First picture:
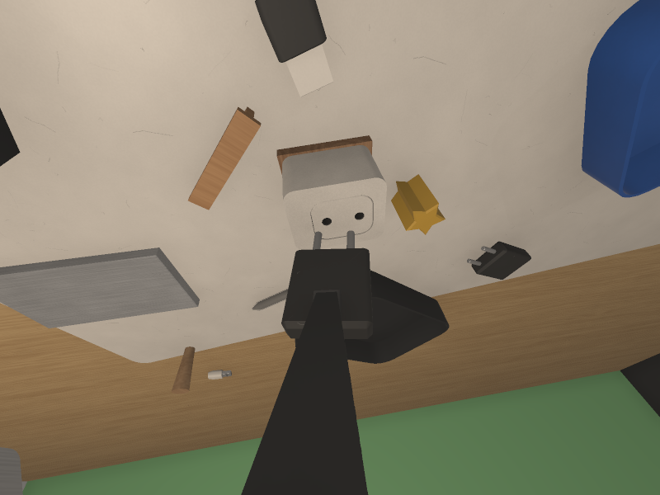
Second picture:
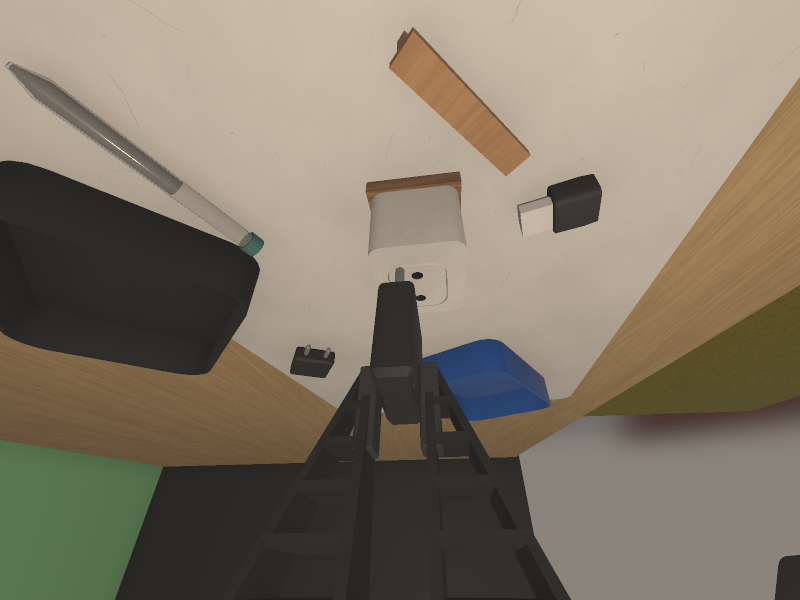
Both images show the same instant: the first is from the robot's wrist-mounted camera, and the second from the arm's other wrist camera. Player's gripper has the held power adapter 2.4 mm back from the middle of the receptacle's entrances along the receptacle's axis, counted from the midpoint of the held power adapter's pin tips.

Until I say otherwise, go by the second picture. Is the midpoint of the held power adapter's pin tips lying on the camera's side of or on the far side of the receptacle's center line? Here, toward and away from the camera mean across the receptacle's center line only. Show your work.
The second picture: leading end at (402, 285), receptacle at (419, 287)
The first picture: leading end at (334, 233), receptacle at (343, 218)
Let g be the gap along the axis, d the offset away from the second picture's camera, and s the offset to the right in the second picture
s ≈ -8.1 mm
In the second picture it looks -1.4 mm out along the axis: 0.8 g + 0.6 d + 0.02 s = -1.4
In the first picture it looks -7.0 mm across the axis (right is positive): 0.97 d + 0.22 s = -7.0
Solving: g = 2.5 mm, d = -5.4 mm
Answer: camera's side
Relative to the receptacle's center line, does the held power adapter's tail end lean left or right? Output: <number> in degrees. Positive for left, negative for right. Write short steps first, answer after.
Leading end at (402, 285)
50 mm back along its center line: (400, 373)
If it were straight, that would be at (403, 384)
The difference has a component of 2.6 px left
At about 2.57 px/mm, that's 2.6 / 2.57 = 1.0 mm
Its tail end leans asin(1.0 / 50) = 1° that way, so its leading end points right
Answer: 1
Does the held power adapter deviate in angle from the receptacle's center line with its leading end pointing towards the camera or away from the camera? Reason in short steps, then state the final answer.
If it were straight, the held power adapter would be seen about 53° from end-on
It's seen about 42° from end-on
Its tail end leans 53 - 42 = 11° towards the camera, so its leading end points away from the camera
Answer: away
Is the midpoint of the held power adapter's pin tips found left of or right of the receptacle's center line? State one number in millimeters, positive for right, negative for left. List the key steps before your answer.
Leading end at (402, 285), receptacle at (419, 287)
Gap along the axis ≈ 2.4 mm
Pushed straight in, it lands at (402, 281)
Its miss has a component of 16.2 px left
Scale that way ≈ 2.0 px/mm
Offset = 16.2 / 2.0 = 8.1 mm
Answer: -8.1
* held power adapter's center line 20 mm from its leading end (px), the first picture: (332, 259)
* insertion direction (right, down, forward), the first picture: [-0.15, -0.73, 0.67]
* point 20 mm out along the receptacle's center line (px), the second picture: (420, 321)
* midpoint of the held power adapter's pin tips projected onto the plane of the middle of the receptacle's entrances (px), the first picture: (333, 230)
